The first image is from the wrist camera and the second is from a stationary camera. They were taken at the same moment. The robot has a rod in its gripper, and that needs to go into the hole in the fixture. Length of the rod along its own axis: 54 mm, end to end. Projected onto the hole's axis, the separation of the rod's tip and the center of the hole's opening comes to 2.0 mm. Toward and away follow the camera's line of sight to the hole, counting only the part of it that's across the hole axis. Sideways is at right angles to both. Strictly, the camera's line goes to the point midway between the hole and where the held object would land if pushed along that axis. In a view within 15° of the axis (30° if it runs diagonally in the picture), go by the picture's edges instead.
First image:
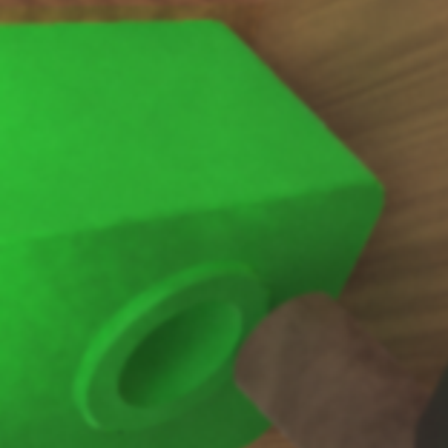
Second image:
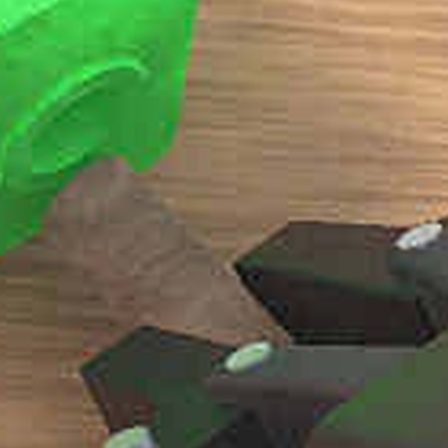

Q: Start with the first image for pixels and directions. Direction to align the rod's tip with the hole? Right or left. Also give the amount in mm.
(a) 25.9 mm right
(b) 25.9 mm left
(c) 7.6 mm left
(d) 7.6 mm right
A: c
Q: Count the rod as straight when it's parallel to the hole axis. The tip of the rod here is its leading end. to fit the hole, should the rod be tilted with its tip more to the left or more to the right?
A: right
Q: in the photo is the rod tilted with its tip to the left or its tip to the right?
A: left
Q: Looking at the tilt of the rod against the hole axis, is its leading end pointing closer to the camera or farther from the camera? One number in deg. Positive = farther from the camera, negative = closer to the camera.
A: +2
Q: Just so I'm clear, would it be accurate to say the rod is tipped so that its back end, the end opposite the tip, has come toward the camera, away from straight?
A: Yes
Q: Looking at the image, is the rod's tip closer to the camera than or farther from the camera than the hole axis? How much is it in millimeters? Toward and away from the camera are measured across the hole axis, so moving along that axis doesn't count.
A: 6.8 mm farther
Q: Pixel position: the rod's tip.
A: [286, 343]
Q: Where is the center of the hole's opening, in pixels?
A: [181, 355]
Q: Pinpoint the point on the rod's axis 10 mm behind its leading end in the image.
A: [357, 415]
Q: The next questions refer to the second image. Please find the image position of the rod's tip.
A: [84, 195]
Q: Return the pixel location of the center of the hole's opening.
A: [76, 130]
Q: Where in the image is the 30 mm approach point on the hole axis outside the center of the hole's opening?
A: [247, 340]
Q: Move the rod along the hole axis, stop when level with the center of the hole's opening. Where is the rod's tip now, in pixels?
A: [73, 181]
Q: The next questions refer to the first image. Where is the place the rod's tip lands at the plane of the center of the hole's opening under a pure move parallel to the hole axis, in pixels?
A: [273, 328]
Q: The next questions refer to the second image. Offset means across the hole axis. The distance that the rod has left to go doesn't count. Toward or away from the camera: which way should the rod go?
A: Toward the camera
